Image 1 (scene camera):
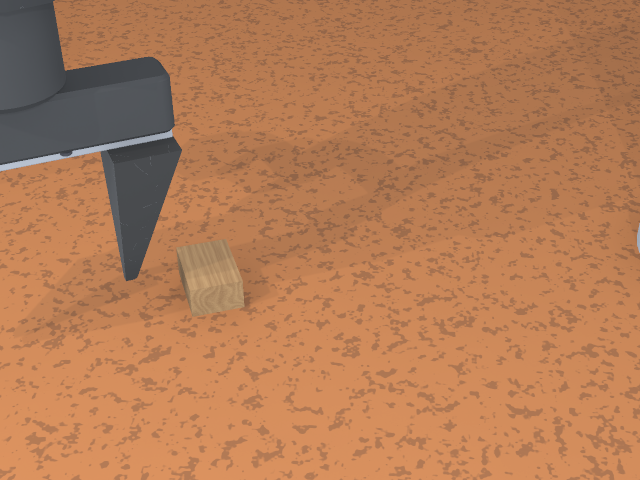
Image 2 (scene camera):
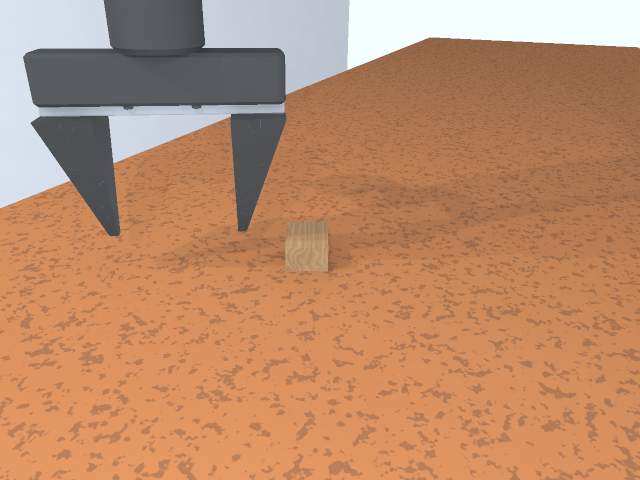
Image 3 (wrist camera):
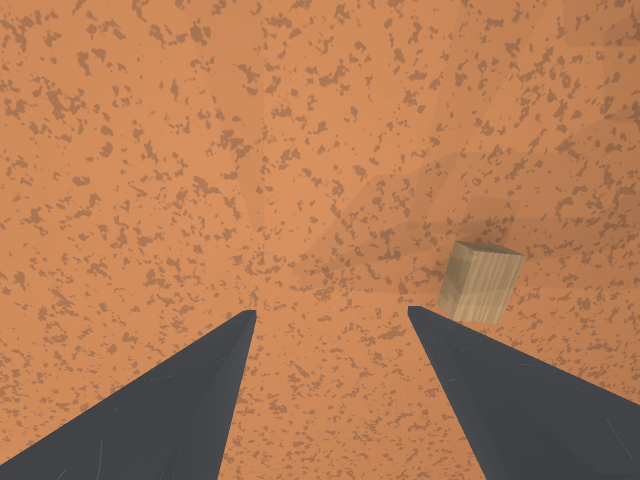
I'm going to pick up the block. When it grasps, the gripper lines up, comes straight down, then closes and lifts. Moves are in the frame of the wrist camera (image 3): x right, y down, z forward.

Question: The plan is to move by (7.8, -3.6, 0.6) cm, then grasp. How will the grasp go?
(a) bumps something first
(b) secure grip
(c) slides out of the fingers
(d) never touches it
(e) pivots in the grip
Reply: d
